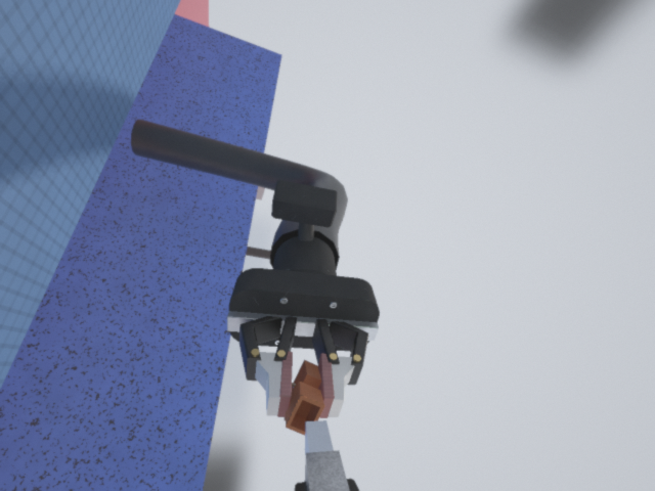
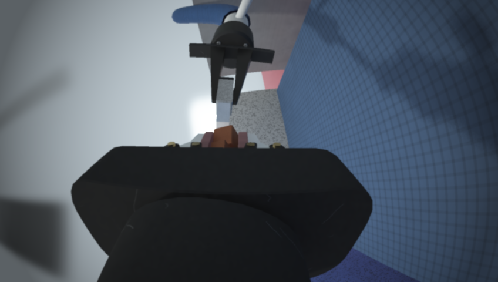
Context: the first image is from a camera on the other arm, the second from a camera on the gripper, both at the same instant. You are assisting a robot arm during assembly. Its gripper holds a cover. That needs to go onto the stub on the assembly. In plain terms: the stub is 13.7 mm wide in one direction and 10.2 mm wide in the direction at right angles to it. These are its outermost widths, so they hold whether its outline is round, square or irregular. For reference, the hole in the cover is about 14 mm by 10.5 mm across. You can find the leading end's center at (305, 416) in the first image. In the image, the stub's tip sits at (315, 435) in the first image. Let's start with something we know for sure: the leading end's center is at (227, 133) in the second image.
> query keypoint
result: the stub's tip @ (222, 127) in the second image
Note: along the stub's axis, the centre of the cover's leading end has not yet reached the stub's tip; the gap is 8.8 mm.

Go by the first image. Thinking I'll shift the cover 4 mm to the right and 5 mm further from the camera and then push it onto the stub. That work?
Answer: Not yet. Tilt the cover's back end 2° nearer to the camera, pivoting on its leading end. Twist it 25° clockwise, as seen from its back end. Then make that move, and slide it straight on.
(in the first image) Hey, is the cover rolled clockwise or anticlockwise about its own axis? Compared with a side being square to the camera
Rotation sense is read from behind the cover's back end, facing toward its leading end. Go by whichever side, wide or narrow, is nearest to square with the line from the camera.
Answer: Anticlockwise
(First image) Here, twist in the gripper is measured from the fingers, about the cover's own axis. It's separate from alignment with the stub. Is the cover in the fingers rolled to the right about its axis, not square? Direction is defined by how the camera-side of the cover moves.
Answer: Yes
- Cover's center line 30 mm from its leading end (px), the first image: (301, 387)
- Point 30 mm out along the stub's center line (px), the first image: (309, 399)
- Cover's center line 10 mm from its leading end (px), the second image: (227, 145)
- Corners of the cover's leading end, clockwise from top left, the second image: (213, 128), (232, 124), (241, 138), (223, 142)
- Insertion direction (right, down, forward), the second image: [-0.03, -0.80, 0.60]
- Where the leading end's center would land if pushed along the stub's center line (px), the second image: (228, 124)
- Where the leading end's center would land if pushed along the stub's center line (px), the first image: (306, 427)
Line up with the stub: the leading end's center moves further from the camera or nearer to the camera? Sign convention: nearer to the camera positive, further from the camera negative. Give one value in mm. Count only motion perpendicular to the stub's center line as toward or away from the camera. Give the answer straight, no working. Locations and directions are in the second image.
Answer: -4
